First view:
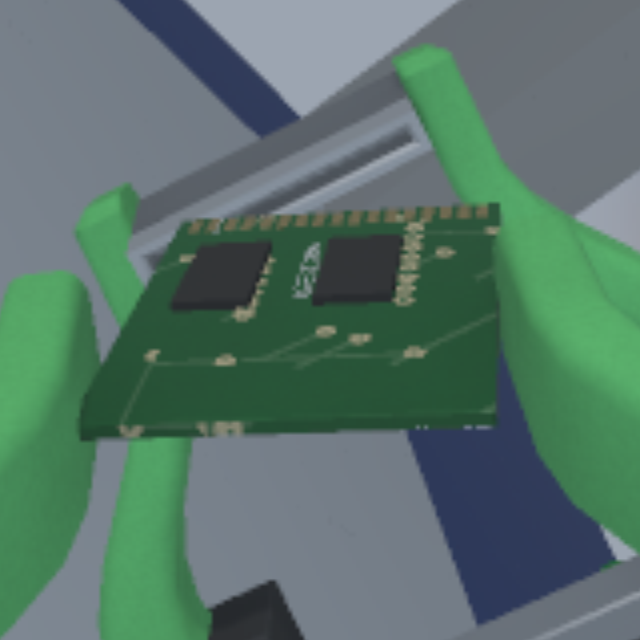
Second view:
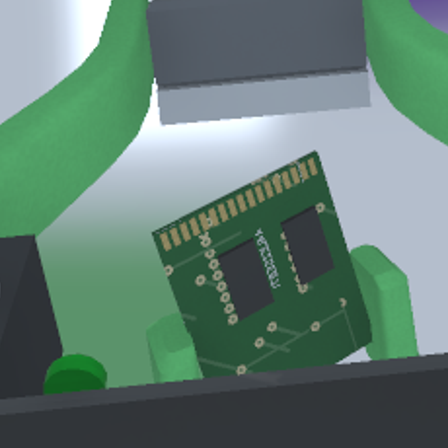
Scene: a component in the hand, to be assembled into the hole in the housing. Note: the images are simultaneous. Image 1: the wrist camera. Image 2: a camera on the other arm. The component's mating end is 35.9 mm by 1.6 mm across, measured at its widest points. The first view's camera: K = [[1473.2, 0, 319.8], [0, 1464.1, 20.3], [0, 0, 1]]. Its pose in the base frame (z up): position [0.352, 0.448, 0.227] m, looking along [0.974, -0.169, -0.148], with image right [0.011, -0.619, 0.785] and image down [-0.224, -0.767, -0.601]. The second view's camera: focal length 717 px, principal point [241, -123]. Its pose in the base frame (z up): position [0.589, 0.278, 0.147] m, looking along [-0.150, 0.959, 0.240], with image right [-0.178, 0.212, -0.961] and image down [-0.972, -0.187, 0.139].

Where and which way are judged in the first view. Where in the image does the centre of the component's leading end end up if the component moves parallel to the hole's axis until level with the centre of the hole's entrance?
[331, 175]
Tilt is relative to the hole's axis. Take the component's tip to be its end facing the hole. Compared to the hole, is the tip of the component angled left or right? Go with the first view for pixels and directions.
Right.
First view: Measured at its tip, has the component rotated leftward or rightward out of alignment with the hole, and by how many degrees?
Rightward, 10°
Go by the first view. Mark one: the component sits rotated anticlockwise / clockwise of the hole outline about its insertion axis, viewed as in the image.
clockwise
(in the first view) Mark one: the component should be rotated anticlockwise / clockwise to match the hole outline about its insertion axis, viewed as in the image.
anticlockwise
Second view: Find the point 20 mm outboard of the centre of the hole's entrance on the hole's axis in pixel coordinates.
[275, 202]
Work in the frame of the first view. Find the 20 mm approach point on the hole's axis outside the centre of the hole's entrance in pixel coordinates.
[283, 255]
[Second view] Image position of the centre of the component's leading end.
[237, 191]
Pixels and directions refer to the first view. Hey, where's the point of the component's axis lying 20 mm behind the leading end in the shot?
[317, 293]
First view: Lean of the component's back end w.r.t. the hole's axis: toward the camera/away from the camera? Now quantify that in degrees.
away, 3°
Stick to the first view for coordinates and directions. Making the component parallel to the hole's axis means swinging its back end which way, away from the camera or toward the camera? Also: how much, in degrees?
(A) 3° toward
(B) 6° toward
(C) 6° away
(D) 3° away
A
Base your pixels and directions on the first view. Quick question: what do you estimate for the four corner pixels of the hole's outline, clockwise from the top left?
[145, 259], [407, 128], [414, 142], [153, 273]
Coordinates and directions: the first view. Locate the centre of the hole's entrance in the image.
[279, 201]
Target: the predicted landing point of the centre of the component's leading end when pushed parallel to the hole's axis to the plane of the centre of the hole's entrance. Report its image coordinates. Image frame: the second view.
[227, 112]
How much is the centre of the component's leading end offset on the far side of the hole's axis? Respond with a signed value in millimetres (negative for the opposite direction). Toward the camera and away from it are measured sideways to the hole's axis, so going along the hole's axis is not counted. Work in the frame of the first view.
-2
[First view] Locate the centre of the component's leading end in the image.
[340, 217]
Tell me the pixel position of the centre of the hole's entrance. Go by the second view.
[265, 108]
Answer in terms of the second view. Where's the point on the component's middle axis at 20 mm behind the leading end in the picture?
[265, 277]
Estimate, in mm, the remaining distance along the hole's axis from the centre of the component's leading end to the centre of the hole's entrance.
17 mm
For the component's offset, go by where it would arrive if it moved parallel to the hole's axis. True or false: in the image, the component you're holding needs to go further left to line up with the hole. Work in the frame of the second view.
False
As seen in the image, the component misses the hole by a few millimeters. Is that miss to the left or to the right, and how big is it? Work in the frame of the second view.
To the left, 7 mm
